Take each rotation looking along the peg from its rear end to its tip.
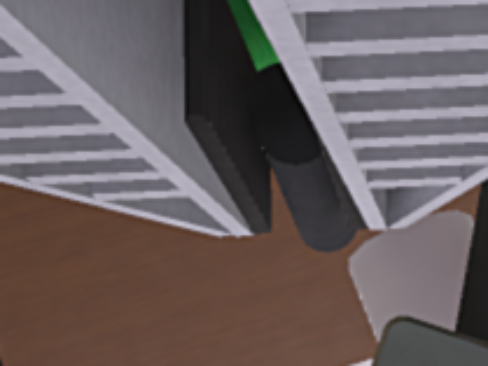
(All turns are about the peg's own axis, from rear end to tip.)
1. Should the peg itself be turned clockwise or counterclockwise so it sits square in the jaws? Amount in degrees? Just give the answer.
19° clockwise
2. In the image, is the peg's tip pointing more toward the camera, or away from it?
Away
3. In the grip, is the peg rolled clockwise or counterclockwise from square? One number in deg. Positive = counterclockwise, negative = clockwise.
19
